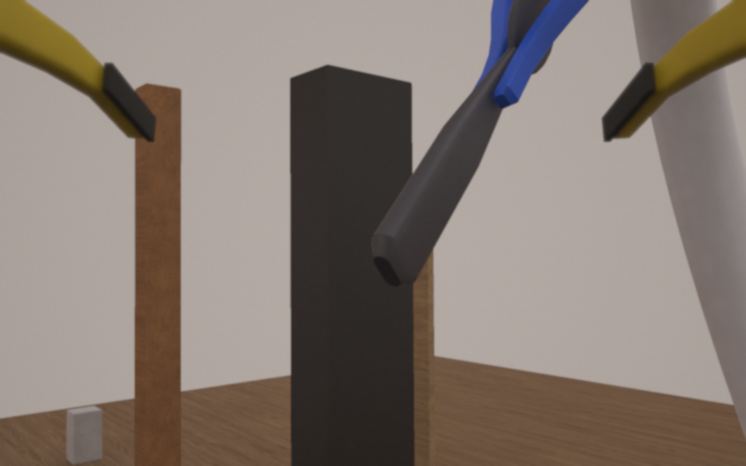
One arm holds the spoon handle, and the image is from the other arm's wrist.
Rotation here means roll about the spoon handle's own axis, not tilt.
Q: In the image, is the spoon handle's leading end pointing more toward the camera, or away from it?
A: toward

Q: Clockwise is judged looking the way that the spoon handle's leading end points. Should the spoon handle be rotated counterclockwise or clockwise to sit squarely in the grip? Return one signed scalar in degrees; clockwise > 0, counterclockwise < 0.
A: 15.3
